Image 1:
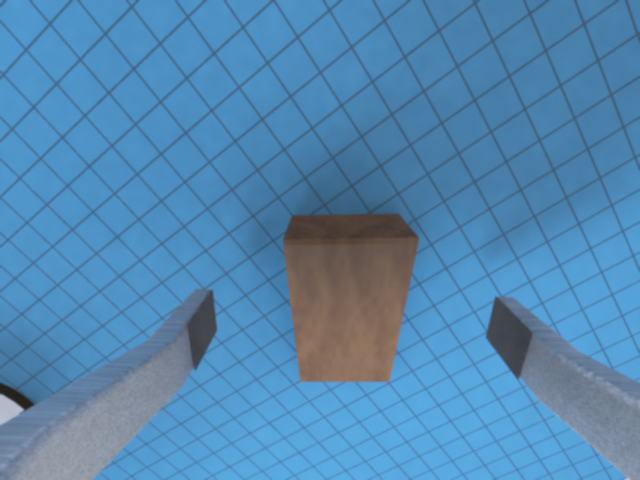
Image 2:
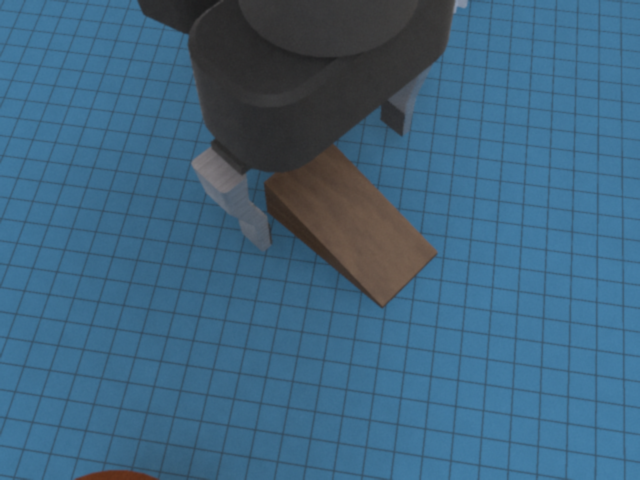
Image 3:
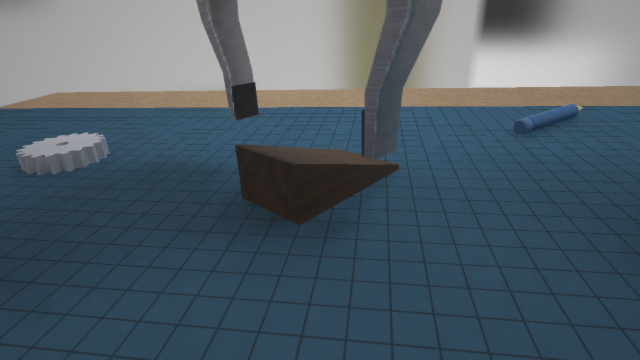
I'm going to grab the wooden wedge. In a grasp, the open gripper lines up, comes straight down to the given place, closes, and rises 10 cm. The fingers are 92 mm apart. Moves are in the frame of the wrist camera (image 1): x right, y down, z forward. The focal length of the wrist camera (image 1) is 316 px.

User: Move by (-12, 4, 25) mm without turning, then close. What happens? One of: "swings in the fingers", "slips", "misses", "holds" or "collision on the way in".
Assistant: holds

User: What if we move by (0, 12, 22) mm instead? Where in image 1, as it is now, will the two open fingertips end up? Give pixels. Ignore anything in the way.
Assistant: (233, 328) and (460, 334)

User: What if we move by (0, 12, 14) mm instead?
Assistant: (227, 334) and (469, 340)
